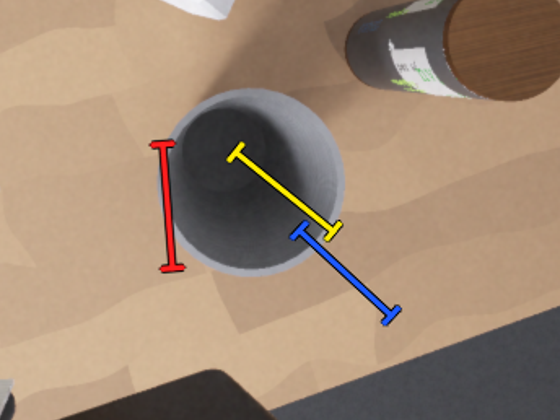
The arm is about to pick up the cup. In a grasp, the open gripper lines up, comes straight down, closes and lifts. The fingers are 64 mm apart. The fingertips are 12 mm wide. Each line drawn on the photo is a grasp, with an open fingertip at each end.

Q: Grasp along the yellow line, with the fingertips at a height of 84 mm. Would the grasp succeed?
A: Yes
